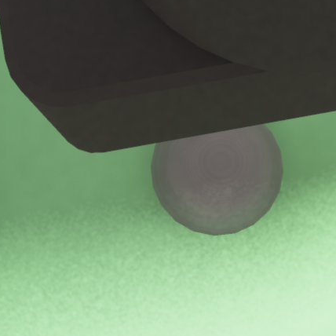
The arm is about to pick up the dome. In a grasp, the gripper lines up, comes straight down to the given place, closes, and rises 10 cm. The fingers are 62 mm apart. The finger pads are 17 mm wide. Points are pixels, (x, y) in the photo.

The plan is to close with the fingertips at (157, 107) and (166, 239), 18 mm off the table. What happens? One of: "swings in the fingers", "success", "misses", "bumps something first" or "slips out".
slips out
